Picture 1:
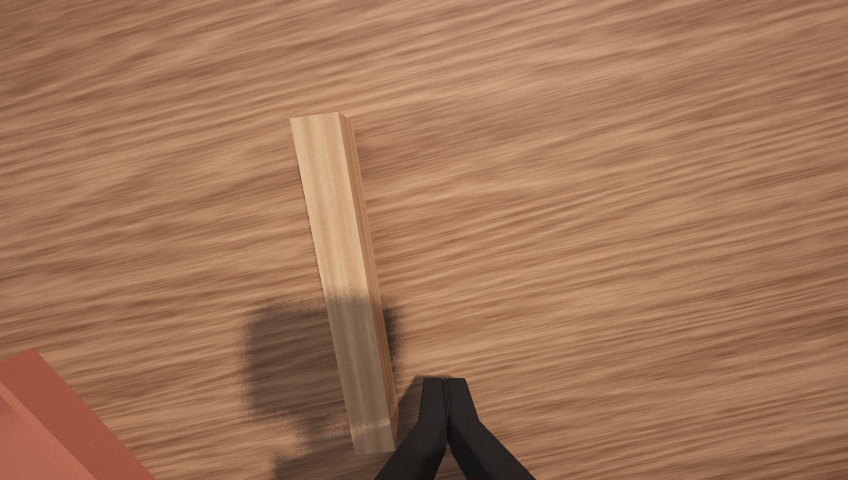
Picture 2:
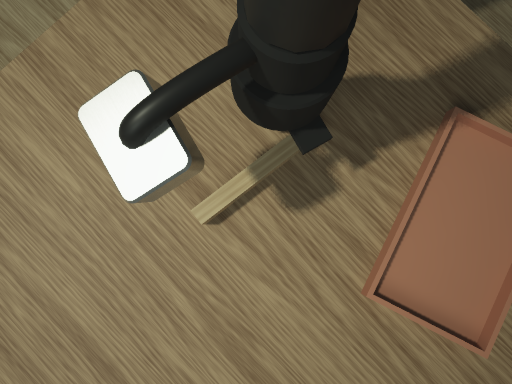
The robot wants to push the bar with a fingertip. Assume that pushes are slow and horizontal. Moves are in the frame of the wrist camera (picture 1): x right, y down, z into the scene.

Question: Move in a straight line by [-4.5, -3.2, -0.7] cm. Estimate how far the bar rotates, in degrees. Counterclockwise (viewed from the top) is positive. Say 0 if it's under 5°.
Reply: -25
